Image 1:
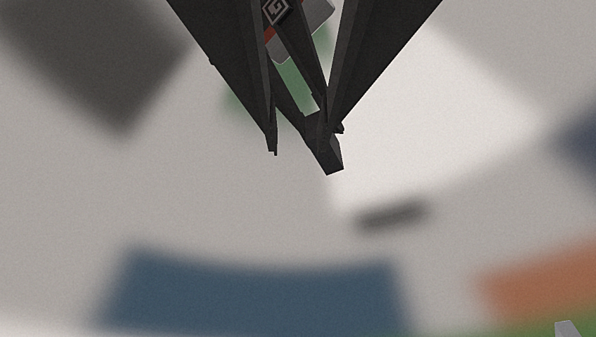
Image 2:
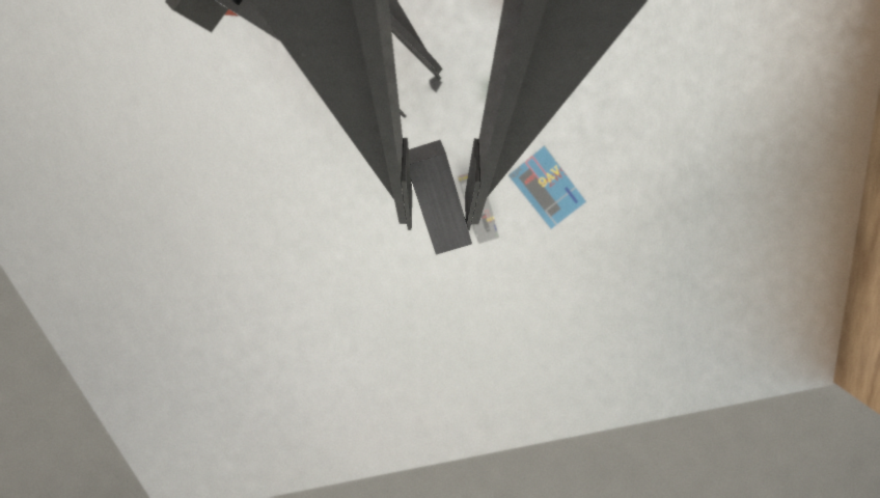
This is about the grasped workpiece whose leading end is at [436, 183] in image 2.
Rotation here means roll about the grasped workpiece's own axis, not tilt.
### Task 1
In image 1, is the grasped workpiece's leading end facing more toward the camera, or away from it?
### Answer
toward
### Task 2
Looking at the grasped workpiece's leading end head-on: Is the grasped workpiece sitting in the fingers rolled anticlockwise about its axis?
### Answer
no
